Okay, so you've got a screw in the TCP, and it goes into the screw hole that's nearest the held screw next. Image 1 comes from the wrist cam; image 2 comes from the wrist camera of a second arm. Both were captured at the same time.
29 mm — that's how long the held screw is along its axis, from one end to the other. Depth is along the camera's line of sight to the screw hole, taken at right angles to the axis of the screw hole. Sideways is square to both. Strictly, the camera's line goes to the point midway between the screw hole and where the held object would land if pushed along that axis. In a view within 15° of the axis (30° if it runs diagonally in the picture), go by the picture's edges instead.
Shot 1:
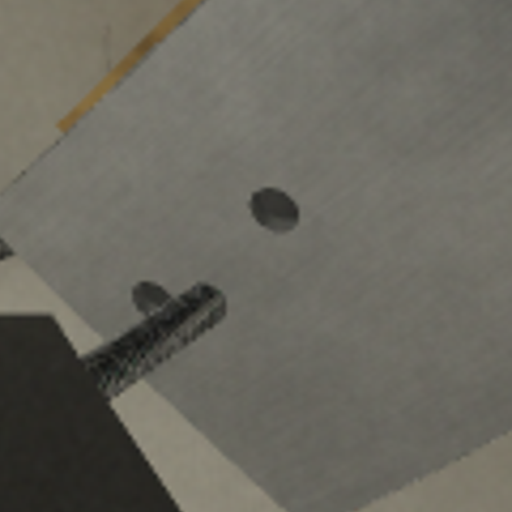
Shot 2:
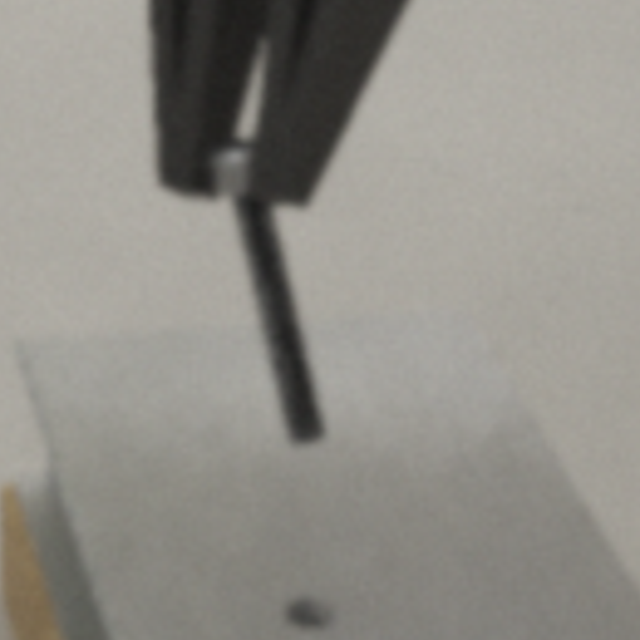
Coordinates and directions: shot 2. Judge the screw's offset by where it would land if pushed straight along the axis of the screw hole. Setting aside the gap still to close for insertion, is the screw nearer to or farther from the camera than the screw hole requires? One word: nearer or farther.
farther
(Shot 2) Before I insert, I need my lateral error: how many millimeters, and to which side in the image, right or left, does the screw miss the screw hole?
1.2 mm, left
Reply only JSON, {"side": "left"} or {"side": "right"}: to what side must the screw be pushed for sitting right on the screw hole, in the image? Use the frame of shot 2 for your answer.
{"side": "right"}
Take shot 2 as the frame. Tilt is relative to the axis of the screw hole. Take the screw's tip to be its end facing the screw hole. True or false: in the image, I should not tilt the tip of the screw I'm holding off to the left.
False
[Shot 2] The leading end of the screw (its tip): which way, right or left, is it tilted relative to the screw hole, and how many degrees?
Right, 15.9°
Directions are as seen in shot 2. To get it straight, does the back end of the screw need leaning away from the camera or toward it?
Toward the camera
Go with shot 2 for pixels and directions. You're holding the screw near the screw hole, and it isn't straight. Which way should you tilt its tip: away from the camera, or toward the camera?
away
